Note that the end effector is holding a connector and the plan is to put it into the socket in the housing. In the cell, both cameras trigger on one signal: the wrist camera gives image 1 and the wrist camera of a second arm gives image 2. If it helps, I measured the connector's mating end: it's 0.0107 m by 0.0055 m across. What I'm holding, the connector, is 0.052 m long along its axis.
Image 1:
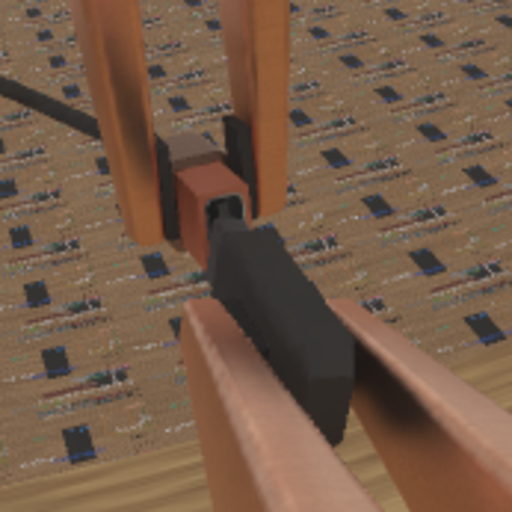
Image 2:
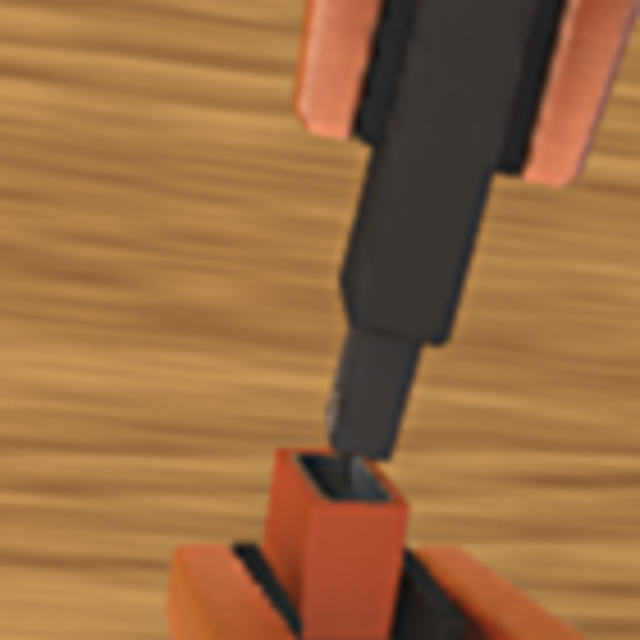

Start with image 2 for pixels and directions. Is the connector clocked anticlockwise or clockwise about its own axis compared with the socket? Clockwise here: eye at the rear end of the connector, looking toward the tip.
Clockwise
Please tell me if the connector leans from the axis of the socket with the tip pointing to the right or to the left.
Left
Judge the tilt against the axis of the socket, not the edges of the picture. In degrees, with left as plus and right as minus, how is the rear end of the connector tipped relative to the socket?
-7°
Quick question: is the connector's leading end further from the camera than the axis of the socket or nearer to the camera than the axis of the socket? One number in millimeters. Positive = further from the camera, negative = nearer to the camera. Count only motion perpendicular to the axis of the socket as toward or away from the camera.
2.4
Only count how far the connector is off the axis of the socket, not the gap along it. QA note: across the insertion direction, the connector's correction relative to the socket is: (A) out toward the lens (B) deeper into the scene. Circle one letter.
A
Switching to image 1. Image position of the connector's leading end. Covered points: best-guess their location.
(225, 250)
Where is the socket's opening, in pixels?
(227, 229)
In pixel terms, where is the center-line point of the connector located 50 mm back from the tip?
(320, 402)
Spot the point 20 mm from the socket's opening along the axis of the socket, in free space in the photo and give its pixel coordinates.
(275, 277)
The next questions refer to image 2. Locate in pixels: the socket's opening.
(341, 477)
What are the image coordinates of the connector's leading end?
(356, 437)
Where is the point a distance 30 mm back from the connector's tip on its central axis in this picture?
(446, 96)
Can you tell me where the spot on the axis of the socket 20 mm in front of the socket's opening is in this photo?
(373, 247)
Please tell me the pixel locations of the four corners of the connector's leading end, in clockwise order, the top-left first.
(323, 410), (382, 424), (392, 466), (328, 452)
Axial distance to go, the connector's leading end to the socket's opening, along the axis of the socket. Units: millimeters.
2.9 mm
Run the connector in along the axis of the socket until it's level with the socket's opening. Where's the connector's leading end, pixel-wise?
(352, 469)
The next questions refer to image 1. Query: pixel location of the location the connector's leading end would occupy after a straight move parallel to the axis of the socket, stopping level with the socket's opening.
(219, 243)
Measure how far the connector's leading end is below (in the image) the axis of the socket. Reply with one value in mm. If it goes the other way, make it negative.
2.2
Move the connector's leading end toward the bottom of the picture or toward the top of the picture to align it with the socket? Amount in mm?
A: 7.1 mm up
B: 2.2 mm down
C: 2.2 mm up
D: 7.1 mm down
C
